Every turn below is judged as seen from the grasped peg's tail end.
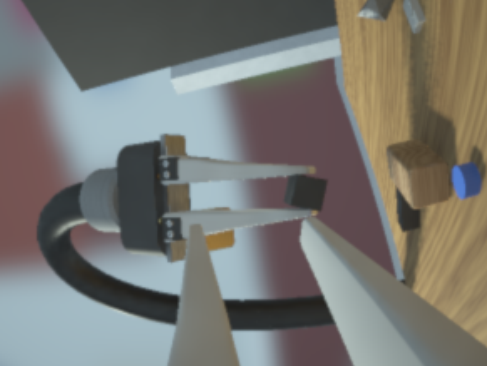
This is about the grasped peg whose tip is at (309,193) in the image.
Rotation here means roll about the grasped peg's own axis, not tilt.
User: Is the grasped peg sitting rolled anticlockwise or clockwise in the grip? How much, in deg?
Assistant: 15° anticlockwise

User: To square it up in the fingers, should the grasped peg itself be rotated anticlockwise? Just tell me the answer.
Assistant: no
